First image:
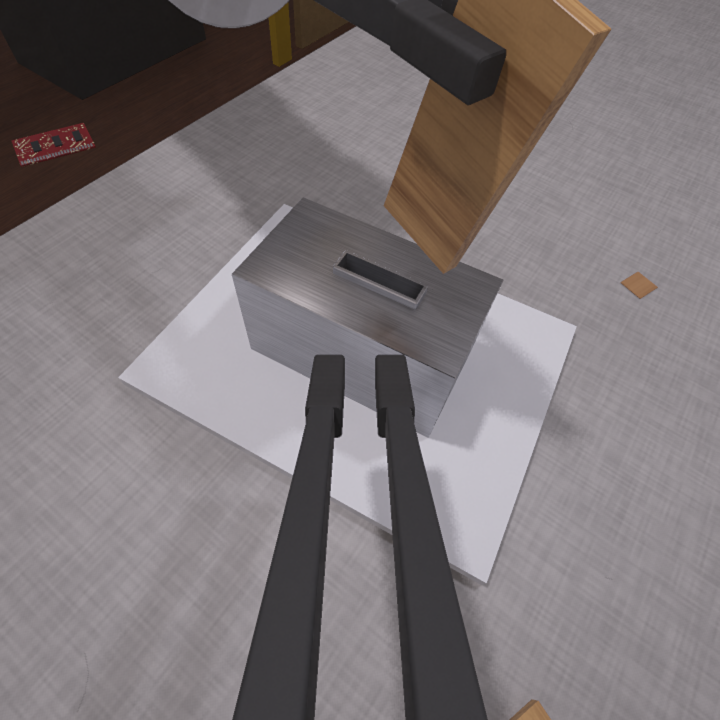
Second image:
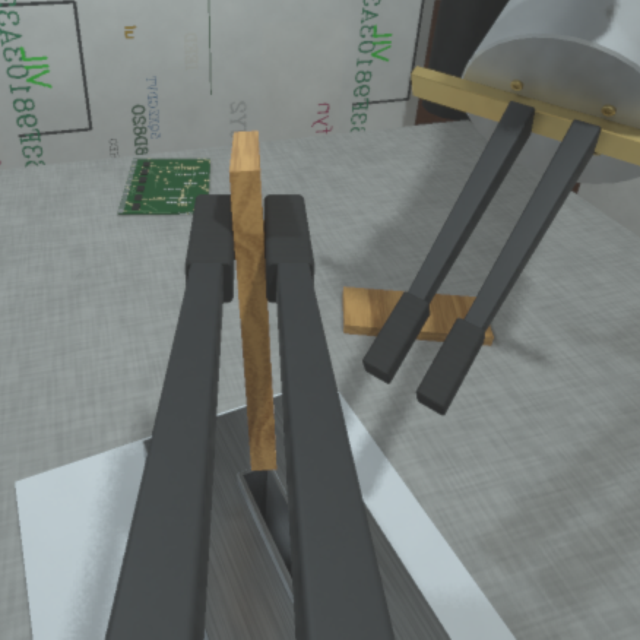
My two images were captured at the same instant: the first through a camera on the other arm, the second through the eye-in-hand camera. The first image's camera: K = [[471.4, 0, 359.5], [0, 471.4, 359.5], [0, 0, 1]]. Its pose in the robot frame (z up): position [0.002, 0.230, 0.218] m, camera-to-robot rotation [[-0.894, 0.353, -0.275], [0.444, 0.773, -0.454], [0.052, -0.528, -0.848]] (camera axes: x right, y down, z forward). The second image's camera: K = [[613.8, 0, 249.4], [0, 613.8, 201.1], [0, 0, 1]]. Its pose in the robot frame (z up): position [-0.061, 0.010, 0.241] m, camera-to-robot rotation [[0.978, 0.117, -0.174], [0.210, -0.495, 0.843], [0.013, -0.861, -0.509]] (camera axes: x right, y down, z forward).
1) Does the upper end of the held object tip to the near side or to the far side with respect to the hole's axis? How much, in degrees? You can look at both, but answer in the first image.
4° to the near side
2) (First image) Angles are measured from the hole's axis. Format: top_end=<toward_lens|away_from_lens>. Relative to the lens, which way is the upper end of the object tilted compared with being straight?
top_end=toward_lens
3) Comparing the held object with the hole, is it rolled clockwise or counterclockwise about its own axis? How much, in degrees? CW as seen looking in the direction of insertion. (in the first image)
23° clockwise
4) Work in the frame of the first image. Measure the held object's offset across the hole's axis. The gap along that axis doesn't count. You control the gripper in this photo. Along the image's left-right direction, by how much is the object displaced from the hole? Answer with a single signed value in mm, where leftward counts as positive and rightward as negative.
-12.3 mm
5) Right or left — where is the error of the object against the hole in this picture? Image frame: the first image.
Right
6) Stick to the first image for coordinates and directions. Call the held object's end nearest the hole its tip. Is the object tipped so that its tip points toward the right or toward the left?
Its tip points toward the left.
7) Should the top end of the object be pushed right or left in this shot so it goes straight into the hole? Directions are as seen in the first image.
Left.
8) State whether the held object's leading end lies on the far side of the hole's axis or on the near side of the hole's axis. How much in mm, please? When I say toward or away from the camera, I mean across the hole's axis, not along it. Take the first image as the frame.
3.6 mm to the near side
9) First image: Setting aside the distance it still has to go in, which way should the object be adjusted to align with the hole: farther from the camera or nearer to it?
Farther
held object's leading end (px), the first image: (419, 236)
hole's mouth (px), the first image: (380, 275)
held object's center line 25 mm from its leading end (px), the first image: (444, 184)
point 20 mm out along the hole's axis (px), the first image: (384, 240)
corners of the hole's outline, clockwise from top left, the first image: (346, 252), (424, 285), (415, 299), (337, 265)
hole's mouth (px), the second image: (280, 521)
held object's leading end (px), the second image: (263, 424)
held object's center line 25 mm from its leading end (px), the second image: (258, 349)
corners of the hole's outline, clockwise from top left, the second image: (242, 475), (267, 465), (324, 575), (296, 588)
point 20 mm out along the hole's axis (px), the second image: (283, 478)
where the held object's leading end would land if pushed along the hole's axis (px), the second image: (260, 485)
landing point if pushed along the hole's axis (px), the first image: (408, 286)
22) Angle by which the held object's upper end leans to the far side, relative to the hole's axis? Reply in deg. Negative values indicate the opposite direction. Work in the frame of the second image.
10
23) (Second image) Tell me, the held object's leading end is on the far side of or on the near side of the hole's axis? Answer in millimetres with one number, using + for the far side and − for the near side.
11.1
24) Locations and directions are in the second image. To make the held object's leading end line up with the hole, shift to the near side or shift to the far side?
near side
